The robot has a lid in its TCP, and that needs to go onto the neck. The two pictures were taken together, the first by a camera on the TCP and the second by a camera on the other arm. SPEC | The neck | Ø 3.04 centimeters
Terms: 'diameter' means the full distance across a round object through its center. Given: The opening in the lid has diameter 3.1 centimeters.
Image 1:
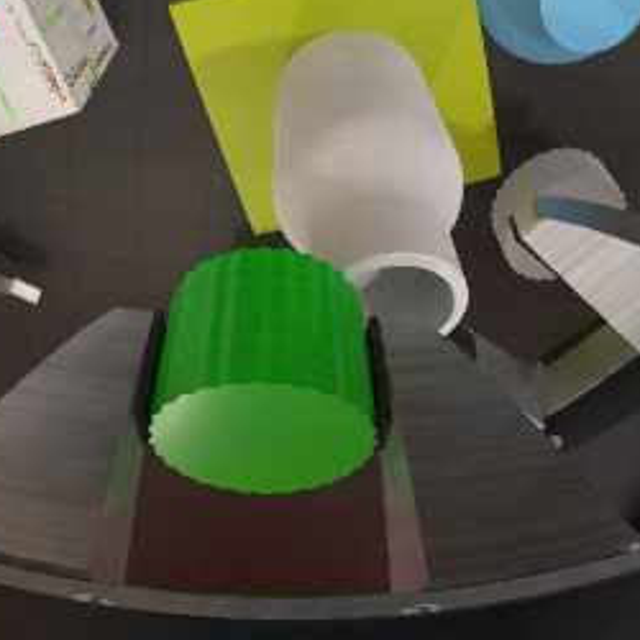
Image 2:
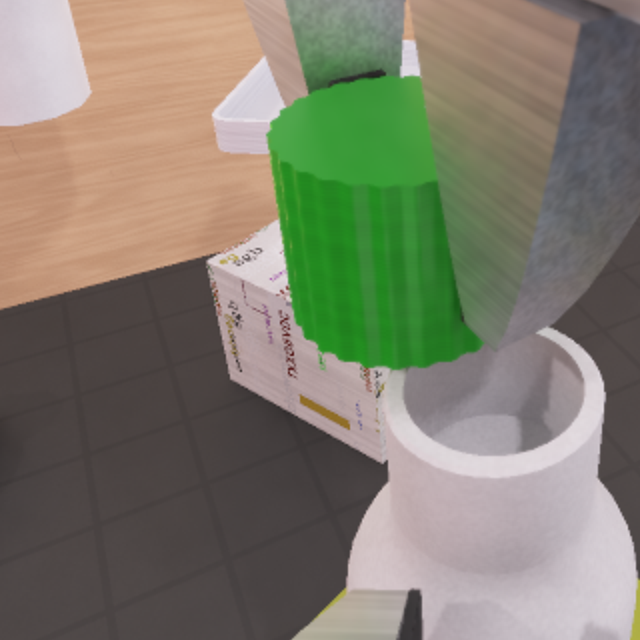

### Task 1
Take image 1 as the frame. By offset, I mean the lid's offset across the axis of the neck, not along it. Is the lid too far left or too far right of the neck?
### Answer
left
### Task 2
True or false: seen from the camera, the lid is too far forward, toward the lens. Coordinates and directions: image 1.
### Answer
True
